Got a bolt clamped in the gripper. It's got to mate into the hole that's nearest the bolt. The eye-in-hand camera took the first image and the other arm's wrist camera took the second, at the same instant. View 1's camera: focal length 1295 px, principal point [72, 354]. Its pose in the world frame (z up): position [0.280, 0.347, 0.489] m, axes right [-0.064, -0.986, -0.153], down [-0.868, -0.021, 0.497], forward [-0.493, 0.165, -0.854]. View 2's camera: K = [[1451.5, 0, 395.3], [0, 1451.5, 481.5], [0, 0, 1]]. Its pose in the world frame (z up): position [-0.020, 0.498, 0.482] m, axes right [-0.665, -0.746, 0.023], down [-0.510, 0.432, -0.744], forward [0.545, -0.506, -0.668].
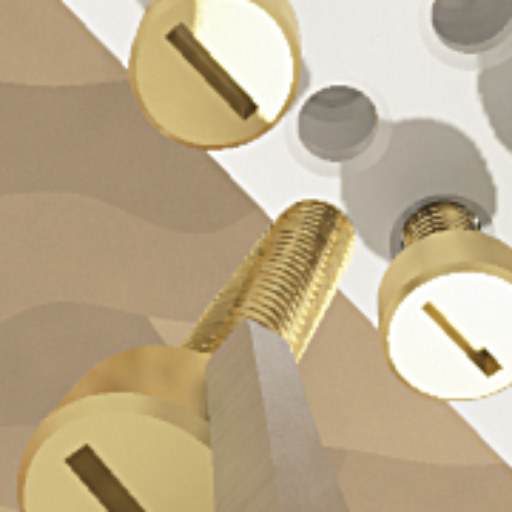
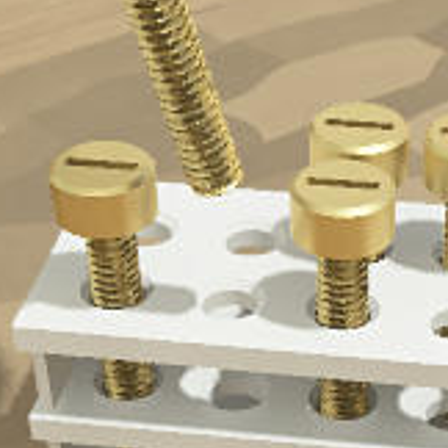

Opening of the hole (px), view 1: [337, 128]
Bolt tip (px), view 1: [314, 238]
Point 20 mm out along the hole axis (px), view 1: [340, 176]
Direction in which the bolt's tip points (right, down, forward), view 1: [0.35, -0.38, 0.86]
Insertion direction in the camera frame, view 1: [0.15, -0.50, 0.85]
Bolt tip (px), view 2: [217, 182]
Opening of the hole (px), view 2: [229, 298]
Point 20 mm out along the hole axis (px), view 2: [224, 222]
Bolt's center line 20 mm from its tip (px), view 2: [188, 99]
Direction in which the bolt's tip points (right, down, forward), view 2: [0.20, 0.70, 0.69]
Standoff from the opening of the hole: 33 mm
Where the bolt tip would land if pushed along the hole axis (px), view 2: [226, 311]
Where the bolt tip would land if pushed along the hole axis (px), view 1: [312, 151]
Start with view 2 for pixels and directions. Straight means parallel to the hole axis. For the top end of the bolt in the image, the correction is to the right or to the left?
right
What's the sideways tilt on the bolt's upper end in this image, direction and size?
Left, 13°
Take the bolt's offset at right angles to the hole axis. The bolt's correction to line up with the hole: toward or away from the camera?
Away
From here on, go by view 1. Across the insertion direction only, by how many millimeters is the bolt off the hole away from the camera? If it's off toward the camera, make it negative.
+4 mm
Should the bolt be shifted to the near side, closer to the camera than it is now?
Yes
